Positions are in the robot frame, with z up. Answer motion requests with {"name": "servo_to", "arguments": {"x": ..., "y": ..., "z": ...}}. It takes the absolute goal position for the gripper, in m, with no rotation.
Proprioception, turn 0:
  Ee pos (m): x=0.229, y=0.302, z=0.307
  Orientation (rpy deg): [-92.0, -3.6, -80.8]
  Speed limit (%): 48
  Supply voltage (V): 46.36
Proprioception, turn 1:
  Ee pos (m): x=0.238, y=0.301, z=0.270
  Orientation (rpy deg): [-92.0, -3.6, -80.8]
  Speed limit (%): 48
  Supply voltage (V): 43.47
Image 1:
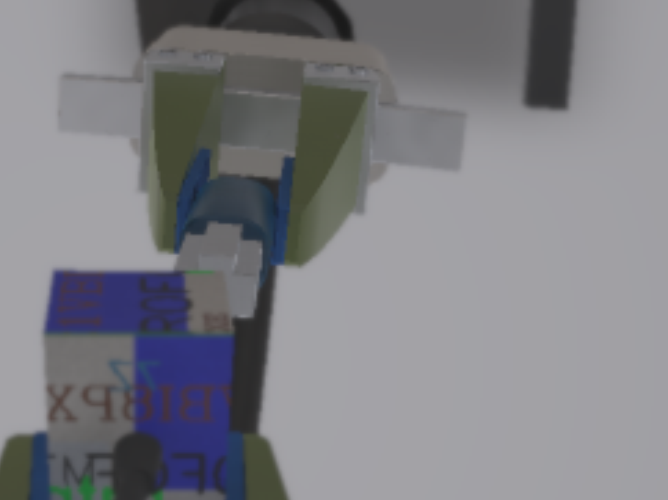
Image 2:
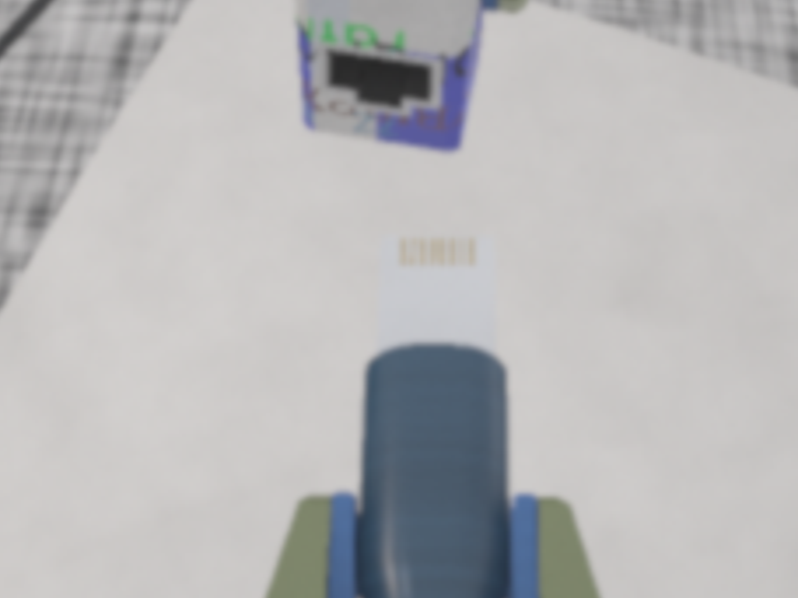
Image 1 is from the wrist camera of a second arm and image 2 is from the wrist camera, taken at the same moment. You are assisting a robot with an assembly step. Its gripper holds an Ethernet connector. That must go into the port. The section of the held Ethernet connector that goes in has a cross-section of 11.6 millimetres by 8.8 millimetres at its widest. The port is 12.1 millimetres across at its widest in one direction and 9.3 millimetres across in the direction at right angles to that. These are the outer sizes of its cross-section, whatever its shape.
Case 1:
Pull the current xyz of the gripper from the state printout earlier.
x=0.238, y=0.301, z=0.270
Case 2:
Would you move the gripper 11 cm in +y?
{"name": "servo_to", "arguments": {"x": 0.238, "y": 0.411, "z": 0.270}}
